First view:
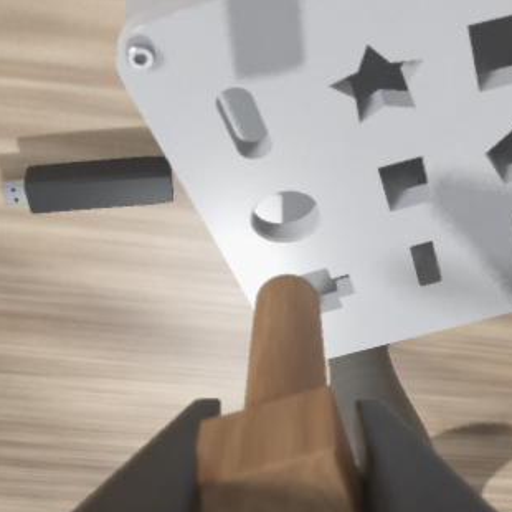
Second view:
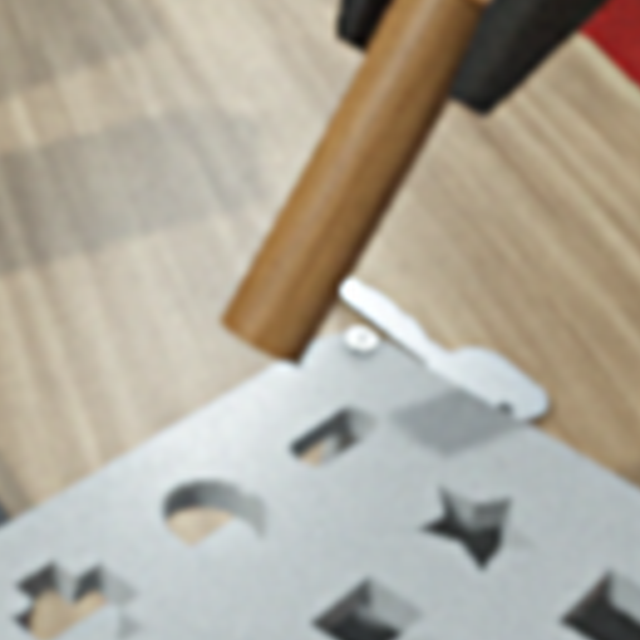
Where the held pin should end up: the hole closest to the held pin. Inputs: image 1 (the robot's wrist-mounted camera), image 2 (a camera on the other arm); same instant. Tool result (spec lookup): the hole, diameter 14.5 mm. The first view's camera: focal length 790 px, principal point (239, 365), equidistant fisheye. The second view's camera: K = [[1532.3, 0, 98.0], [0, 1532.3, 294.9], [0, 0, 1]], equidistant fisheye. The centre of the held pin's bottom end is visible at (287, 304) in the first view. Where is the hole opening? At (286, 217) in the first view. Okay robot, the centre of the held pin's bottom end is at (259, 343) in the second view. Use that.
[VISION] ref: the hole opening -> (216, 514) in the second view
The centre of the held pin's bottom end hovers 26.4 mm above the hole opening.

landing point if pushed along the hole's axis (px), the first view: (274, 207)
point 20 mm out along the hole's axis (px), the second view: (240, 400)

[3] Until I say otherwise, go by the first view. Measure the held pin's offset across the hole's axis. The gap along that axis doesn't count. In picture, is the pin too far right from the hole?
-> No

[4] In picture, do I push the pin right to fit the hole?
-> Yes

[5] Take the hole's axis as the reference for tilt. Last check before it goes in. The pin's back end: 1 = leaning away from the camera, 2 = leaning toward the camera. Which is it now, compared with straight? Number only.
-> 2

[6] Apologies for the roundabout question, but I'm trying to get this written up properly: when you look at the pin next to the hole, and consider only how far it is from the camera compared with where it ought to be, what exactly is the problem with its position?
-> It's too close to the camera
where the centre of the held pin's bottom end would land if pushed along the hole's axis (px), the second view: (227, 496)
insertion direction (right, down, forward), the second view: [-0.11, 0.83, 0.55]
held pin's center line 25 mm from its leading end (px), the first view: (286, 364)

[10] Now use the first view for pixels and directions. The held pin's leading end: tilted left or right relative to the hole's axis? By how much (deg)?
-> 3 degrees right

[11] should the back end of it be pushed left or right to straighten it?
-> right
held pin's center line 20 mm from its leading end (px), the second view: (335, 208)
